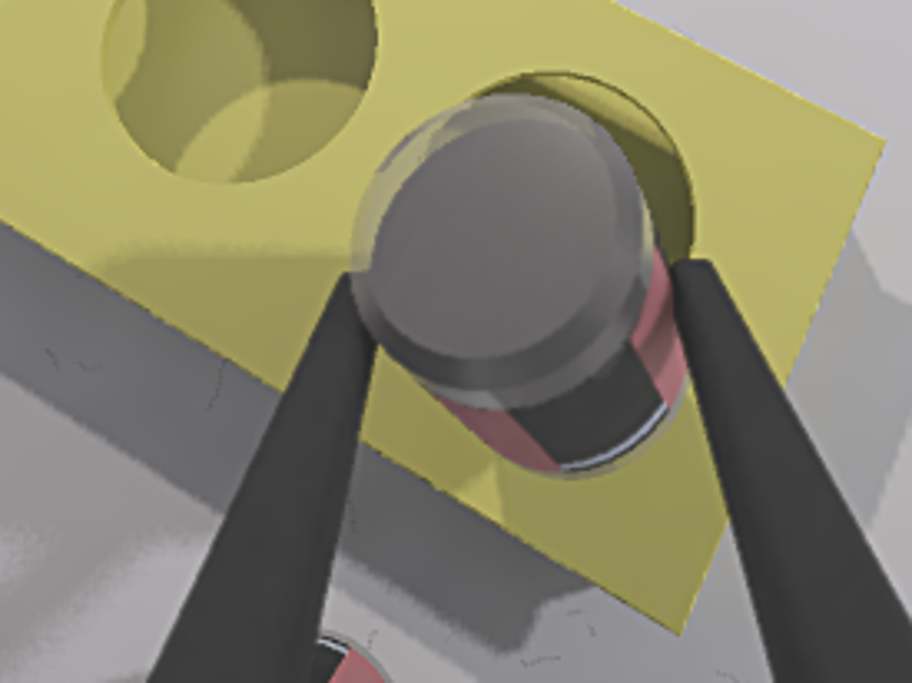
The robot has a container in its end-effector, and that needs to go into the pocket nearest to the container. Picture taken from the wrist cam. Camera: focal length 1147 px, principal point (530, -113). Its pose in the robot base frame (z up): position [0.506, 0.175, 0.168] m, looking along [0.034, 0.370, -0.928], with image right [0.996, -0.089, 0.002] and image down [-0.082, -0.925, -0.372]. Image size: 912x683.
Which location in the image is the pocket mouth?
(550, 214)

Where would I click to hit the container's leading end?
(576, 351)

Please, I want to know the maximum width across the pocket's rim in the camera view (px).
302 px

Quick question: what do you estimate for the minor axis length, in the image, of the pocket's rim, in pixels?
290 px

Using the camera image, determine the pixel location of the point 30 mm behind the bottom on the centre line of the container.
(508, 253)

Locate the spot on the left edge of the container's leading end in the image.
(478, 358)

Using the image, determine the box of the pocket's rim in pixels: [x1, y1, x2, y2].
[406, 71, 696, 372]

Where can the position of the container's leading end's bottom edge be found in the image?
(571, 463)

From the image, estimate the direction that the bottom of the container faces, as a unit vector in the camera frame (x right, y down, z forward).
[0.24, 0.61, 0.76]

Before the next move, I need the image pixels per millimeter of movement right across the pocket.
8.0

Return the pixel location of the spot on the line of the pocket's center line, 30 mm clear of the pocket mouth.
(556, 183)

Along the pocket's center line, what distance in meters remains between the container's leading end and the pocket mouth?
Hard to tell when looking along the axis: roughly 0.0070 to 0.0230 m. A side view would help.

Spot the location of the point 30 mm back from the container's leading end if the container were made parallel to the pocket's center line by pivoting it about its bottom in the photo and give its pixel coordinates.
(589, 352)

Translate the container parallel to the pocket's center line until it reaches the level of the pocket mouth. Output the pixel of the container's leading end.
(572, 351)

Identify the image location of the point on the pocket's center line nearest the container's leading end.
(552, 204)

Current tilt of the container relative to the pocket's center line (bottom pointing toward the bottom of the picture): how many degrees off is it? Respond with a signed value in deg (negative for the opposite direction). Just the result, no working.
16

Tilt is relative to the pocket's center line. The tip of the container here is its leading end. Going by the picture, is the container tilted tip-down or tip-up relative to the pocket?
tip-down

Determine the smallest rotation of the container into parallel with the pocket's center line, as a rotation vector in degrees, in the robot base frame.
[18, 12, 0]

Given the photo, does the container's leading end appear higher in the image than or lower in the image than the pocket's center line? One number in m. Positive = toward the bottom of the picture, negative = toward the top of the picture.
0.0158

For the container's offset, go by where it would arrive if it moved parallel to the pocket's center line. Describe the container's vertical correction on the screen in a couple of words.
Move it up

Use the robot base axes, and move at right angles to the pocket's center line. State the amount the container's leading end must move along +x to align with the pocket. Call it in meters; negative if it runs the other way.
-0.0011

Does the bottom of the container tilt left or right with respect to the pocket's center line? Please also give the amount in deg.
right, 14°

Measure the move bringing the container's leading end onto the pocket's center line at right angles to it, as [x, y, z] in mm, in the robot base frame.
[-1.1, 16.0, 0.0]

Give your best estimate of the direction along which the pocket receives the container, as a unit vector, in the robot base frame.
[0.00, 0.00, -1.00]

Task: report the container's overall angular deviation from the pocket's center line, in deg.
22°
